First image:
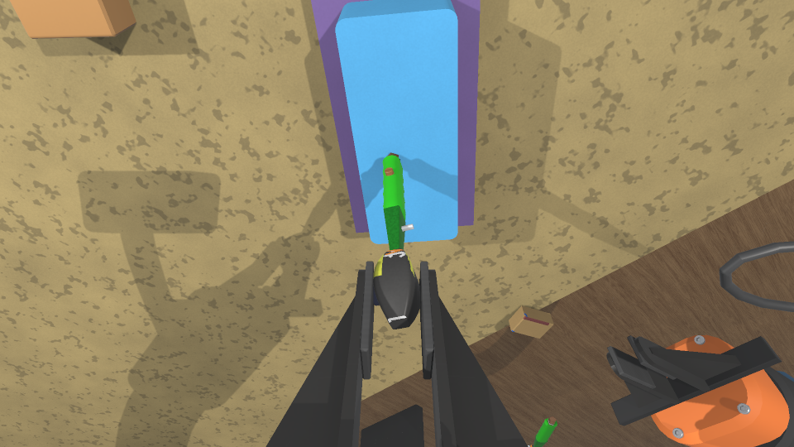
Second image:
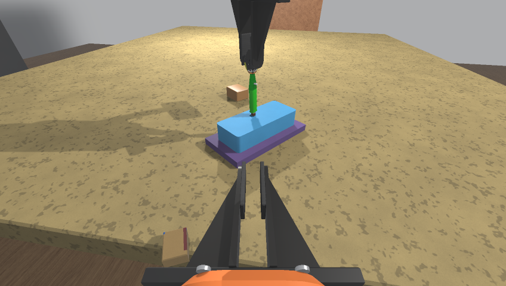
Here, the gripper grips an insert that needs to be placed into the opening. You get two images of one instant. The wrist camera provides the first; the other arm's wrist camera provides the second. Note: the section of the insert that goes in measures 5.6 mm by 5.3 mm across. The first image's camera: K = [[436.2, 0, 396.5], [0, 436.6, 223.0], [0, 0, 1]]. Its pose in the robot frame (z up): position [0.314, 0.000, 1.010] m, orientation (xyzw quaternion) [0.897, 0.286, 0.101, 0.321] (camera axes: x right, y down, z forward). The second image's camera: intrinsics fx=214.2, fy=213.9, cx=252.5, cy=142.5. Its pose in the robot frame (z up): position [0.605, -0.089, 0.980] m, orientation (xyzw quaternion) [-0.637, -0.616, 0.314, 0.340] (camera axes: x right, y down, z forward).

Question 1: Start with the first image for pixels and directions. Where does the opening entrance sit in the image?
(392, 162)

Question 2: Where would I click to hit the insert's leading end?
(392, 157)

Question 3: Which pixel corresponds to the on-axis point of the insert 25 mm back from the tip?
(394, 197)

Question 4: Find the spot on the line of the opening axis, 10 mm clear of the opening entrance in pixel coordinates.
(392, 175)

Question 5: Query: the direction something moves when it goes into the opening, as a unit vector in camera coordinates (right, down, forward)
[0.00, -0.63, 0.77]

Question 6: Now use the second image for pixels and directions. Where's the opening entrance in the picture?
(251, 115)

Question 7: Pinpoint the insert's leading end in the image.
(253, 114)

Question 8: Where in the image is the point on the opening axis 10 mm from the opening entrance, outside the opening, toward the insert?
(252, 108)

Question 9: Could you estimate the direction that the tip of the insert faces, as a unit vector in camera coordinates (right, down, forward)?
[0.02, 0.78, 0.63]

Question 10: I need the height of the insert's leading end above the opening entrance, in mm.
0.4

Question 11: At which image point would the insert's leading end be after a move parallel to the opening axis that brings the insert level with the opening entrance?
(253, 115)

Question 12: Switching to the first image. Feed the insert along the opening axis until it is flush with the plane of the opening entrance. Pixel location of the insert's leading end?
(392, 157)

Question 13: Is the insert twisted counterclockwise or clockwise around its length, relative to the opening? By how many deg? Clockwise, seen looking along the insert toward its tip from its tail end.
10° counterclockwise

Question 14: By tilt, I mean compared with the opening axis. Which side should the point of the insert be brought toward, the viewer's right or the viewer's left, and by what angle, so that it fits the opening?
The viewer's right, 2°

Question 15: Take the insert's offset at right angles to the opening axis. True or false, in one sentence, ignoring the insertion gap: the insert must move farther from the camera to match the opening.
True, it must move farther from the camera.

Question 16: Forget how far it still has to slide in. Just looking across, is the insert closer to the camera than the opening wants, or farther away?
closer

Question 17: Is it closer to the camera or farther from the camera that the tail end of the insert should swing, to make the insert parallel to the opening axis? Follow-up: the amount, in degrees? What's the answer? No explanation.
4° closer

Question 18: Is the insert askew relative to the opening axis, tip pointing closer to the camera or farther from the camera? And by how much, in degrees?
4° closer
